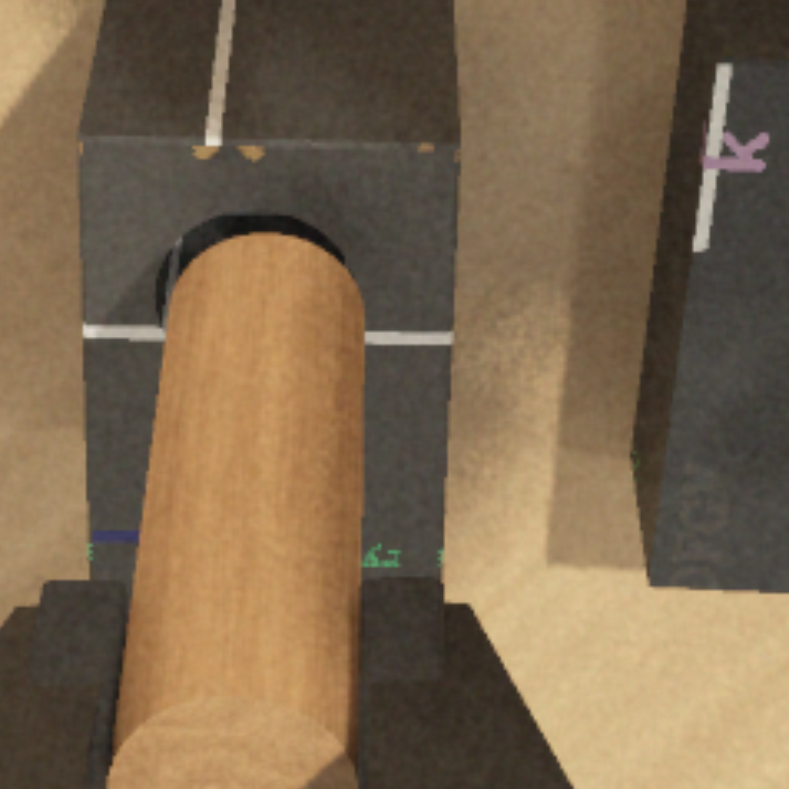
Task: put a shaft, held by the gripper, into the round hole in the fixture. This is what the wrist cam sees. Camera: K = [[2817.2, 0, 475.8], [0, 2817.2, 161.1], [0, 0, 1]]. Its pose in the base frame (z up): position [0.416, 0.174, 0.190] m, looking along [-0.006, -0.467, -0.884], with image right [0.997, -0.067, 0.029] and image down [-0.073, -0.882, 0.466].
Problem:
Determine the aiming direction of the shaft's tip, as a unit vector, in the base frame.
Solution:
[0.00, 0.01, -1.00]
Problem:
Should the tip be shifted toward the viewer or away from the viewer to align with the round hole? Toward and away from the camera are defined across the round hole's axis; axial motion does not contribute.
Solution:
Away
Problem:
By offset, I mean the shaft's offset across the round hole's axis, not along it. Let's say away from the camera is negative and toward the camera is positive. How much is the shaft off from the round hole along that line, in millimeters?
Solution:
+4.1 mm
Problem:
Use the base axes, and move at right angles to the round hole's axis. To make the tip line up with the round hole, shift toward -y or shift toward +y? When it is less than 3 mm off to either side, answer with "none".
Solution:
-y
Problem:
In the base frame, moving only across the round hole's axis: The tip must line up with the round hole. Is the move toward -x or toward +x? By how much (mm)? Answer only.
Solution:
1.6 mm -x
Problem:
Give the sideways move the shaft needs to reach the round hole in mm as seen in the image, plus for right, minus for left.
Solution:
-0.9 mm
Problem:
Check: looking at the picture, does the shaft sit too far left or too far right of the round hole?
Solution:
Too far right
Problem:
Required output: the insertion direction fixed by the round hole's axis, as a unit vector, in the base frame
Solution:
[0.00, 0.00, -1.00]
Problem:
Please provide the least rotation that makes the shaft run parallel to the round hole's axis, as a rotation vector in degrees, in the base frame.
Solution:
[0, 0, 0]
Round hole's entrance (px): (256, 298)
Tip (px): (266, 318)
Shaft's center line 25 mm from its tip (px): (252, 514)
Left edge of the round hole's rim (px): (155, 291)
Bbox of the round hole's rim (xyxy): [155, 210, 356, 383]
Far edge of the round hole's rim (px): (249, 383)
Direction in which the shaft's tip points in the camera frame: [-0.03, -0.47, 0.88]
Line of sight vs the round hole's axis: 31°
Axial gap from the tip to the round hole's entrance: 9.7 mm
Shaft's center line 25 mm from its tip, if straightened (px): (253, 512)
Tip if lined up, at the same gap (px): (250, 364)
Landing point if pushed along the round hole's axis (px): (271, 253)
